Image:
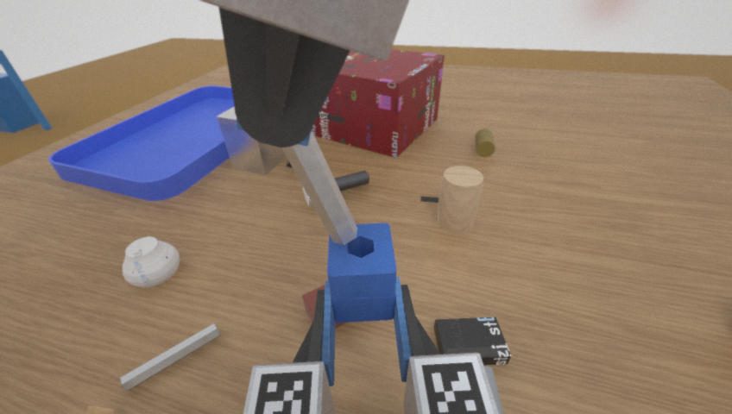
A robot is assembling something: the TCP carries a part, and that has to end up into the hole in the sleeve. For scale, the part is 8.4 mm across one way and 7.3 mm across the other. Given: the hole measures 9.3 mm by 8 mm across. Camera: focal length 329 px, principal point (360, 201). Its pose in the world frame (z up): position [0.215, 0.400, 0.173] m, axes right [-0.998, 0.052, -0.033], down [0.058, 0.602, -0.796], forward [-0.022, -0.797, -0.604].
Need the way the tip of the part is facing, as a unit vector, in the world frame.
[-0.29, 0.02, -0.96]
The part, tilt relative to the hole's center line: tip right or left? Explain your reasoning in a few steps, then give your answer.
Tip at (346, 236)
30 mm back along its center line: (303, 152)
If it were straight, that would be at (338, 148)
The difference has a component of 35.2 px left
At about 4.07 px/mm, that's 35.2 / 4.07 = 8.6 mm
Its tail end leans asin(8.6 / 30) = 17° that way, so its tip points right
So: right
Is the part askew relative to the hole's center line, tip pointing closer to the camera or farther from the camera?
closer
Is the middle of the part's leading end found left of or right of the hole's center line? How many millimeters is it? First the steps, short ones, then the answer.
Tip at (346, 236), hole at (360, 246)
Gap along the axis ≈ 3.5 mm
Pushed straight in, it lands at (346, 244)
Its miss has a component of 13.6 px left
Scale that way ≈ 3.26 px/mm
Offset = 13.6 / 3.26 = 4.2 mm
So: 4.2 mm left
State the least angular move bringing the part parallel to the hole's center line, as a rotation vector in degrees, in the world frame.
[-2, -17, 0]
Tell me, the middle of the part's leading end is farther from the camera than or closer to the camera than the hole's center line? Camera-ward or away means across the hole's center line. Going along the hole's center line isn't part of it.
farther
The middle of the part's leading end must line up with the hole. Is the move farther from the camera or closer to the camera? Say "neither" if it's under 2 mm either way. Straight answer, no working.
neither
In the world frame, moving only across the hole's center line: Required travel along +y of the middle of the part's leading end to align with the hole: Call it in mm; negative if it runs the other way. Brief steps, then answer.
Move right ≈ 4.2 mm, along [-1.00, -0.02, 0.01]
Move farther from the camera ≈ -1.4 mm, along [0.02, -1.00, 0.03]
y: 4.2 × -0.02 + -1.4 × -1.0 = 1.3 mm
So: 1.3
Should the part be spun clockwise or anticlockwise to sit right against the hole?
anticlockwise
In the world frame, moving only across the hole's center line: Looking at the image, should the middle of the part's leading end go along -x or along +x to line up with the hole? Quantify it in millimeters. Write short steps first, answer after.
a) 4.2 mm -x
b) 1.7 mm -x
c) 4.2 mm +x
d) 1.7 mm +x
Move right ≈ 4.2 mm, along [-1.00, -0.02, 0.01]
Move farther from the camera ≈ -1.4 mm, along [0.02, -1.00, 0.03]
x: 4.2 × -1.0 + -1.4 × 0.02 = -4.2 mm
So: a
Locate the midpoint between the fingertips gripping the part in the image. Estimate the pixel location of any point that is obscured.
(277, 123)
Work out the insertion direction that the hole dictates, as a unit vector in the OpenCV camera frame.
[0.04, 0.78, 0.62]
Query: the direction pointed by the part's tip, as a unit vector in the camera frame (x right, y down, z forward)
[0.33, 0.75, 0.57]
